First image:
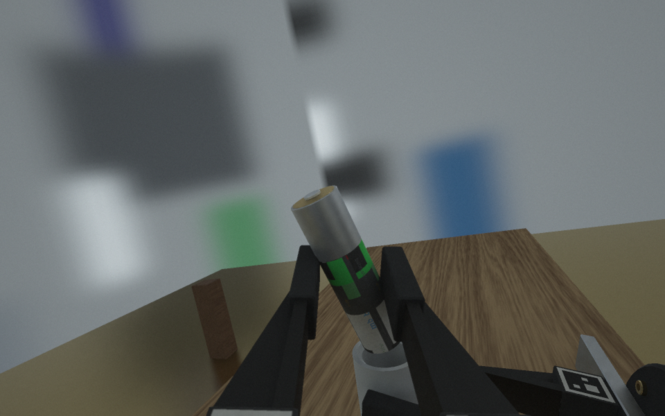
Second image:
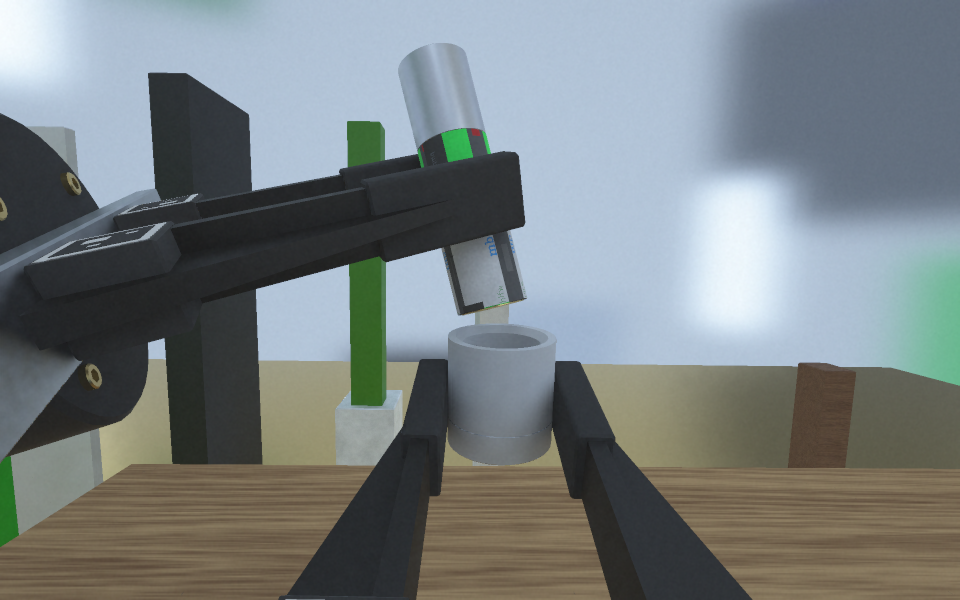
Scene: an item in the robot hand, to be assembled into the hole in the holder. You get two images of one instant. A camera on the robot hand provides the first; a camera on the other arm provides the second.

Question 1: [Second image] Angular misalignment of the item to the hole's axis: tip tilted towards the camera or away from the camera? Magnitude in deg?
Towards, 12°
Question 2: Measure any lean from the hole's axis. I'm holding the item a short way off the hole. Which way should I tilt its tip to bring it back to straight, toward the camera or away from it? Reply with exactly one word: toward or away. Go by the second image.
away
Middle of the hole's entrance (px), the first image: (385, 350)
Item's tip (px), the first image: (383, 336)
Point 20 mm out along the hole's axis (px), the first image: (379, 304)
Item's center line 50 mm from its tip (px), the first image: (331, 232)
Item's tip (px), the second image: (492, 308)
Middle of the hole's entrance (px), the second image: (501, 335)
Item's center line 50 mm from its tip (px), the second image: (446, 120)
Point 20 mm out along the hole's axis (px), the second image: (503, 258)
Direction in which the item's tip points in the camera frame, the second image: [0.24, 0.97, -0.03]
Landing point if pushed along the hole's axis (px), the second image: (492, 336)
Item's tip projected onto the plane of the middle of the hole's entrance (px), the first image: (385, 353)
